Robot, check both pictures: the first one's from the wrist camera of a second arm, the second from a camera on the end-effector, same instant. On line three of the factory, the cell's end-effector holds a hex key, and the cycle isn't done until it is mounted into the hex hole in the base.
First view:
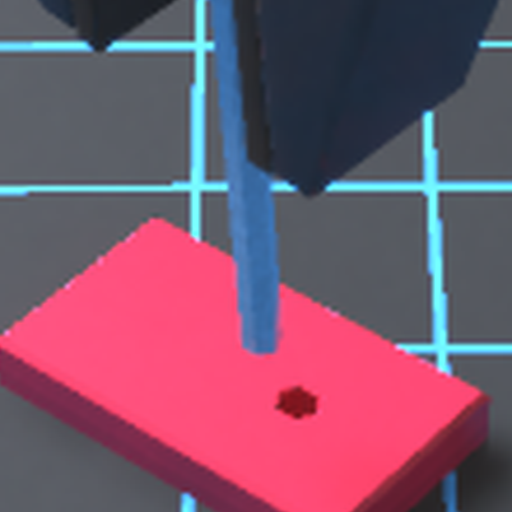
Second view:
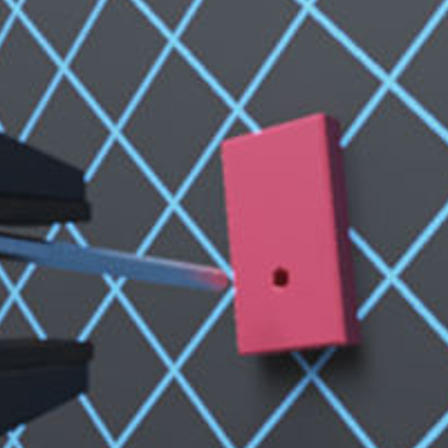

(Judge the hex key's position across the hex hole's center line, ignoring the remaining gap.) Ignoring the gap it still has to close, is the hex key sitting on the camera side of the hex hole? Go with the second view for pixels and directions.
No
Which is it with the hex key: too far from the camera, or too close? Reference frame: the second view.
Too far from the camera, 4.1 mm.
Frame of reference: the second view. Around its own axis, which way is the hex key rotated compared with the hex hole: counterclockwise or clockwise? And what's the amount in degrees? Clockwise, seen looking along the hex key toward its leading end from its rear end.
Unclear from this view: somewhere between 28 degrees clockwise and 3 degrees counterclockwise. I'd look again from closer, or from another side.
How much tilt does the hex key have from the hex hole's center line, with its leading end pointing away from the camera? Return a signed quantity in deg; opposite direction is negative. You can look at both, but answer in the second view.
-1
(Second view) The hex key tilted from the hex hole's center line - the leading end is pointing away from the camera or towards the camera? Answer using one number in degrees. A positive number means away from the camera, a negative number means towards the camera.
-1
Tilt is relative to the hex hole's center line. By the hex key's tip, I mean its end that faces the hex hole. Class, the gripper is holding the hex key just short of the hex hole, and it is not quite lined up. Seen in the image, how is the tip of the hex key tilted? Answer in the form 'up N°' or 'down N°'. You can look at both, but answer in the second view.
down 4°
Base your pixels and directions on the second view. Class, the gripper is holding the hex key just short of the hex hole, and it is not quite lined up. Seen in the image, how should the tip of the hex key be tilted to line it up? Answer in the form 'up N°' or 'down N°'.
up 4°
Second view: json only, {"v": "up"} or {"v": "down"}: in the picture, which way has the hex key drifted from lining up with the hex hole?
{"v": "down"}
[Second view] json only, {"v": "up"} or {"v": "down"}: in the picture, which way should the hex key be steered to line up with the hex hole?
{"v": "up"}
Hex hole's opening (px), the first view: (299,401)
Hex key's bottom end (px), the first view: (262,345)
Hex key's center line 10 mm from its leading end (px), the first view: (253,233)
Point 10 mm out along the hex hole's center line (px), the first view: (299,301)
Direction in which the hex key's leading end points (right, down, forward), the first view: [0.06, 0.68, 0.73]
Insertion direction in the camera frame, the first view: [0.01, 0.65, 0.76]
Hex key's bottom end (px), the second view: (220,280)
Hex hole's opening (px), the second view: (280,279)
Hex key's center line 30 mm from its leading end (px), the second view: (50,253)
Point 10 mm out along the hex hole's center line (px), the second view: (236,276)
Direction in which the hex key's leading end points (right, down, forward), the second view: [0.59, 0.10, 0.80]
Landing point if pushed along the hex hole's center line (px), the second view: (258,282)
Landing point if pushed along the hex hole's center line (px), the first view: (263,431)
